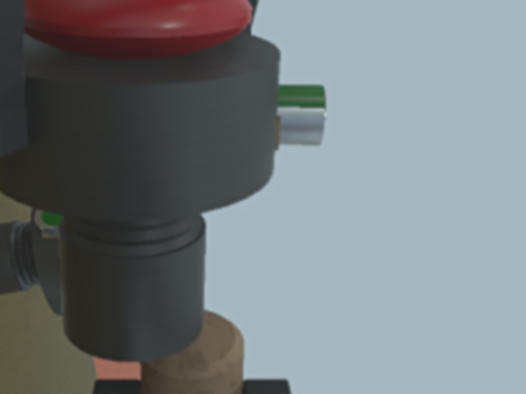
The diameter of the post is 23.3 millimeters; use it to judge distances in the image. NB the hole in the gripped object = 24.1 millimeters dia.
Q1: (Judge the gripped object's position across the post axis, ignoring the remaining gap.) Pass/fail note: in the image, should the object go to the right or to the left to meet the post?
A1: To the right

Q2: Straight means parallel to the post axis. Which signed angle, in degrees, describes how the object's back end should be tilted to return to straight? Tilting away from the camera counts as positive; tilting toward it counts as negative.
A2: -5°

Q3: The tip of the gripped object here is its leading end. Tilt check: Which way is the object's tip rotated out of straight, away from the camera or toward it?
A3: The tip is rotated 5° toward the camera.

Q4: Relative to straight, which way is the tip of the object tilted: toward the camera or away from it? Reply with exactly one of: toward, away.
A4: toward

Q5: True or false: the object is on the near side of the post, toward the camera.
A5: False
